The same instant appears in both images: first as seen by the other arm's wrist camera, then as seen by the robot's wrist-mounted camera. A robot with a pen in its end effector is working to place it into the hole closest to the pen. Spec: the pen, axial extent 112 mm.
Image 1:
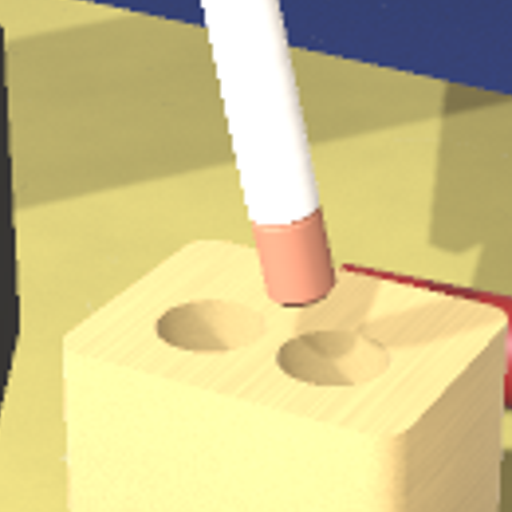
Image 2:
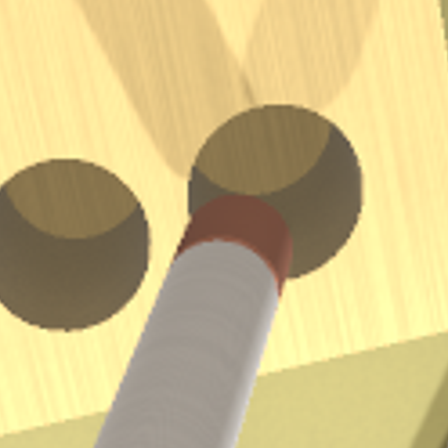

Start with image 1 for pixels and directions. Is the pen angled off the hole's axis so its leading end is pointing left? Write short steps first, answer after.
Leading end at (303, 294)
30 mm back along its center line: (252, 56)
If it were straight, that would be at (304, 53)
The difference has a component of 52.1 px left
At about 8.98 px/mm, that's 52.1 / 8.98 = 5.8 mm
Its back end leans asin(5.8 / 30) = 11° that way, so its leading end points right
Answer: no

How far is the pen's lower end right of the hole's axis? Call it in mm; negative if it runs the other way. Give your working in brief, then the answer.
Leading end at (303, 294), hole at (333, 357)
Gap along the axis ≈ 8.1 mm
Pushed straight in, it lands at (302, 355)
Its miss has a component of 30.9 px left
Scale that way ≈ 8.48 px/mm
Offset = 30.9 / 8.48 = 3.6 mm
Answer: -3.6

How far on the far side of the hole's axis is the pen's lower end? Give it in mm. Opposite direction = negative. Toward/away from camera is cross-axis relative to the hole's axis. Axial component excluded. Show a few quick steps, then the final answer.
Leading end at (303, 294), hole at (333, 357)
Gap along the axis ≈ 8.1 mm
Pushed straight in, it lands at (302, 355)
Its miss has a component of 1.7 px away from the camera
Scale that way ≈ 4.14 px/mm
Offset = 1.7 / 4.14 = 0.4 mm
Answer: 0.4

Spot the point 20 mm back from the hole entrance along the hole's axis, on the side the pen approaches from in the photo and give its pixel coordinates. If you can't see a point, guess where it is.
(335, 203)

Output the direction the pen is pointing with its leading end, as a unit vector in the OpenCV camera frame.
[0.19, 0.92, 0.34]

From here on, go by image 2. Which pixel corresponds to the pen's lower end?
(238, 244)

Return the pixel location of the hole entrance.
(275, 194)

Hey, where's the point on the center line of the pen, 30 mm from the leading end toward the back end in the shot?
(182, 400)

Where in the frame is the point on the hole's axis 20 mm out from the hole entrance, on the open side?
(289, 251)

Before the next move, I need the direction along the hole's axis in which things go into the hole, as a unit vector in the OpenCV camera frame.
[0.07, -0.43, 0.90]

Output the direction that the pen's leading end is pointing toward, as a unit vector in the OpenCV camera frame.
[0.21, -0.53, 0.82]

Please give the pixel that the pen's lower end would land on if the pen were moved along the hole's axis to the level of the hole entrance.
(234, 221)

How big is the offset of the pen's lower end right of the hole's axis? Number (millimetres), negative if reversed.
-3.0

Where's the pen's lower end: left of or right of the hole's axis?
left
